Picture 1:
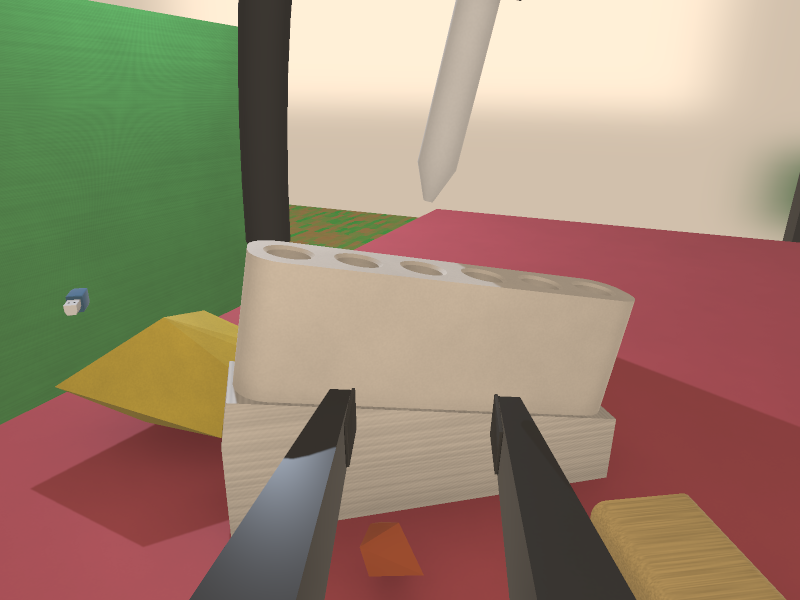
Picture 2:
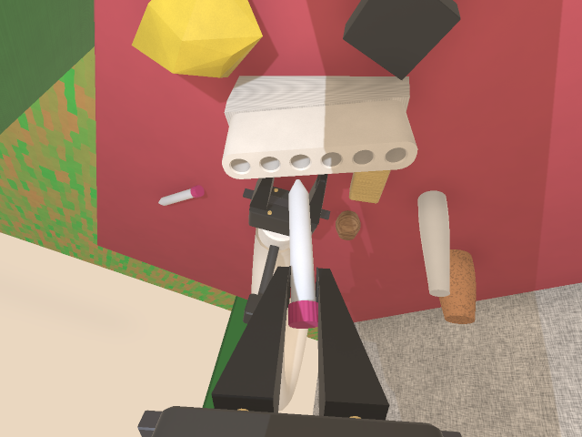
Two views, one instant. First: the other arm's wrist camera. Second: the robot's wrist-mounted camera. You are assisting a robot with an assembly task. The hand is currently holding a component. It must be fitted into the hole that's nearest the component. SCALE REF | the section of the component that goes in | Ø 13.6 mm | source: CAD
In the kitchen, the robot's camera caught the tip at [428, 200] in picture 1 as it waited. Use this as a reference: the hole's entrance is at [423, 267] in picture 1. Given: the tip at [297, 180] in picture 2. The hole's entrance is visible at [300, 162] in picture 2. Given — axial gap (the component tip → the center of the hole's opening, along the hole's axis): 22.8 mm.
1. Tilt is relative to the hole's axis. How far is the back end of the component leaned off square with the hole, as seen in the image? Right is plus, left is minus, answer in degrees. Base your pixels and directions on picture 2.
2°
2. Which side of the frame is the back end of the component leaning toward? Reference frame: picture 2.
Right
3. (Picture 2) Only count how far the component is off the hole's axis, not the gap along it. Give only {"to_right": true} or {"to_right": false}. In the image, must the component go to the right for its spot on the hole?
{"to_right": true}
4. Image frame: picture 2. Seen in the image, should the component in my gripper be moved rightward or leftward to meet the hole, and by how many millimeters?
Rightward, 1.9 mm
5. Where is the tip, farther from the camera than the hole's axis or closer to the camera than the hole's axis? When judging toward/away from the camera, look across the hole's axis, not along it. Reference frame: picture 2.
Closer
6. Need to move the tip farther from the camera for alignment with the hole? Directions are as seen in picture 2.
Yes
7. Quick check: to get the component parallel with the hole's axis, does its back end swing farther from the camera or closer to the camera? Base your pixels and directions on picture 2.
Closer
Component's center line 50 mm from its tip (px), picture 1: [465, 49]
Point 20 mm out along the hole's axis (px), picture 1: [434, 212]
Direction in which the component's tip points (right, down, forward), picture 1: [-0.23, 0.92, 0.31]
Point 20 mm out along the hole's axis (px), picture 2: [300, 182]
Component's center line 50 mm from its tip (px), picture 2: [300, 244]
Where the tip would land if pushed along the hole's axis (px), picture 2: [298, 157]
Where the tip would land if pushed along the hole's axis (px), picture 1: [415, 263]
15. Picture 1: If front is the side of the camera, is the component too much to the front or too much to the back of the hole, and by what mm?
Too much to the back, 4.6 mm.
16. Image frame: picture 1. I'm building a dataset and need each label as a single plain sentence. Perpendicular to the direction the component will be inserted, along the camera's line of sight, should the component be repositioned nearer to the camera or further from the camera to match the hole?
It should be repositioned nearer to the camera.
